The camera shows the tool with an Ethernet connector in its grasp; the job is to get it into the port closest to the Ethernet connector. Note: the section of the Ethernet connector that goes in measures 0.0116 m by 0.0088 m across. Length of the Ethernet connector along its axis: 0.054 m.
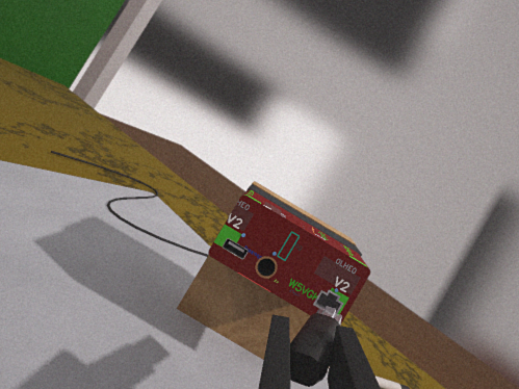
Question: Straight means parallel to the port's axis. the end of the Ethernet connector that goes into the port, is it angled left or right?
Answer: right
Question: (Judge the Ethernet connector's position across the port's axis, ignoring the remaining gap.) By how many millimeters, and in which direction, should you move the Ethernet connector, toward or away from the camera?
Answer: 1 mm toward the camera
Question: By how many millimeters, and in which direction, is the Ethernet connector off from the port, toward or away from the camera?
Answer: 1 mm away from the camera
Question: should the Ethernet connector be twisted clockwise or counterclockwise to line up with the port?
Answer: clockwise
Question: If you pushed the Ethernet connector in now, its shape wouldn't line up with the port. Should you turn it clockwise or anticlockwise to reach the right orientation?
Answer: Turn it clockwise.
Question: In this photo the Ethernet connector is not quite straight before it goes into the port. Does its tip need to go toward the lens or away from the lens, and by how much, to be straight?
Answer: Toward the lens, 13.4°
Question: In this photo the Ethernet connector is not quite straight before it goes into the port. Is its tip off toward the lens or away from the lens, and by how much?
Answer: Away from the lens, 13.4°
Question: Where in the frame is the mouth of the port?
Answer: (328, 303)
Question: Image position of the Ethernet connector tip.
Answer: (329, 318)
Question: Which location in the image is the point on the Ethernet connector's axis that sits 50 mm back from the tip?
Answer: (305, 363)
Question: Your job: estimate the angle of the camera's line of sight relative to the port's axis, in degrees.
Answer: 25.1°
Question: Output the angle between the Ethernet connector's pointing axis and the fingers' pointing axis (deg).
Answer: 19.5°
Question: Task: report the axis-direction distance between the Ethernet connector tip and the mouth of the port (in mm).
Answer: 13 mm
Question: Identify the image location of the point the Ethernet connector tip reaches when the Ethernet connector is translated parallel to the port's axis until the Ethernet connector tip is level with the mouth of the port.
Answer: (326, 306)
